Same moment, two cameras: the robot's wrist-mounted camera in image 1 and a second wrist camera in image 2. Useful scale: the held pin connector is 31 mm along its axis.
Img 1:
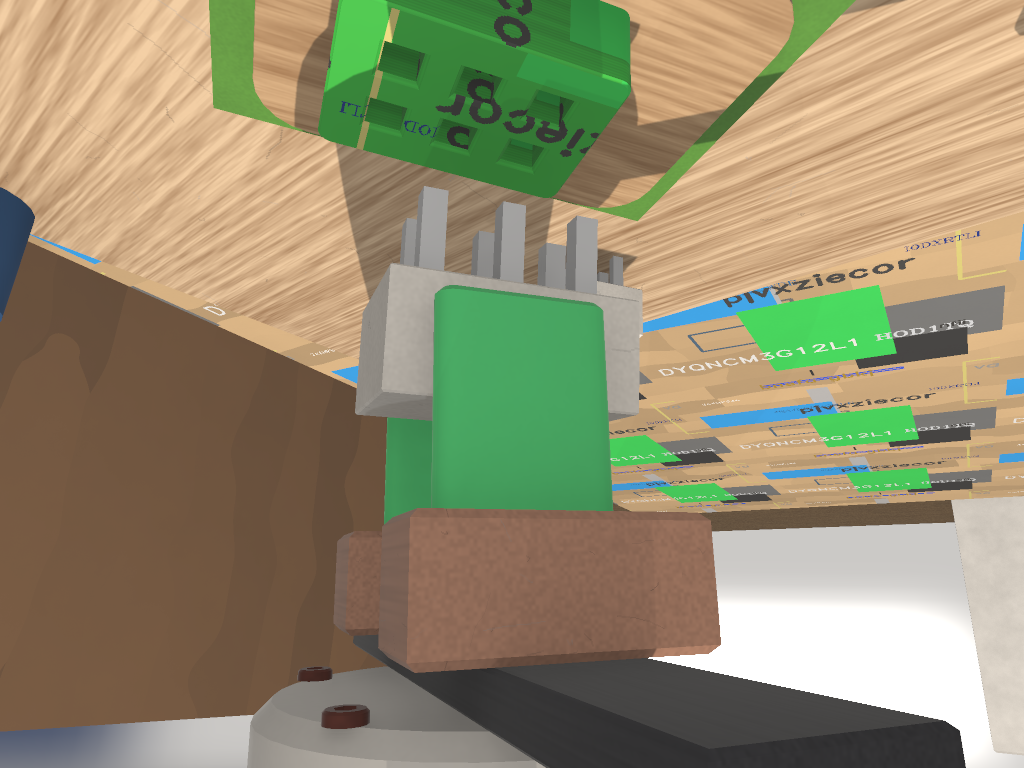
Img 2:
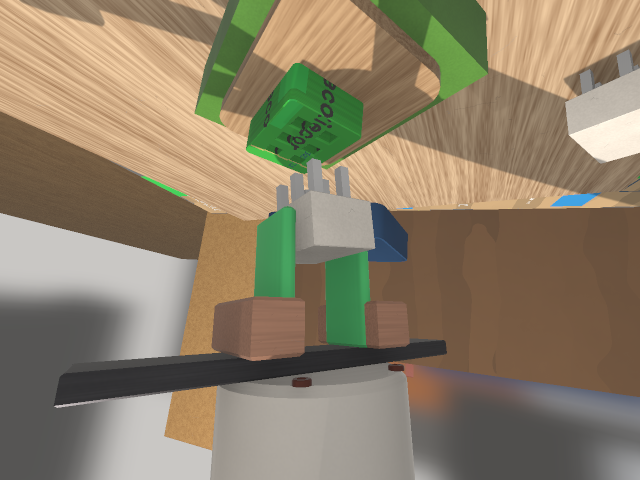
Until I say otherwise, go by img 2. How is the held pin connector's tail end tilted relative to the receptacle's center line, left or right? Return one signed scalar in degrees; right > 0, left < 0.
10
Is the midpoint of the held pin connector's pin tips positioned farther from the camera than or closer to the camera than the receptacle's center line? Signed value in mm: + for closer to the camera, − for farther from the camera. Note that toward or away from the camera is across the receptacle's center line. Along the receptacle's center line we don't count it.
5.2
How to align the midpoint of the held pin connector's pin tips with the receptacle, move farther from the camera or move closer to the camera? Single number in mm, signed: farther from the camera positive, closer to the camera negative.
5.2
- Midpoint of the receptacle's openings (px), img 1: (466, 114)
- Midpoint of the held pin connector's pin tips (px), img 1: (497, 222)
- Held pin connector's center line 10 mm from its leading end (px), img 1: (495, 282)
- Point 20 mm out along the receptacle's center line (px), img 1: (456, 221)
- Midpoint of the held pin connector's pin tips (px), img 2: (309, 178)
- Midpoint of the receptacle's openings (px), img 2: (299, 145)
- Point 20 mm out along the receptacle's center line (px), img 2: (293, 189)
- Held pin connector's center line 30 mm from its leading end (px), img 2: (315, 254)
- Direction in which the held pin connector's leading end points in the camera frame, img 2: [-0.07, -0.98, 0.19]
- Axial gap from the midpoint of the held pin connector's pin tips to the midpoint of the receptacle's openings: 16.7 mm
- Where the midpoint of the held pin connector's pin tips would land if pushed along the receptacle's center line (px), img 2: (314, 140)
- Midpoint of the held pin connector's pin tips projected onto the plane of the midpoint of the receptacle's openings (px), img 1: (503, 137)
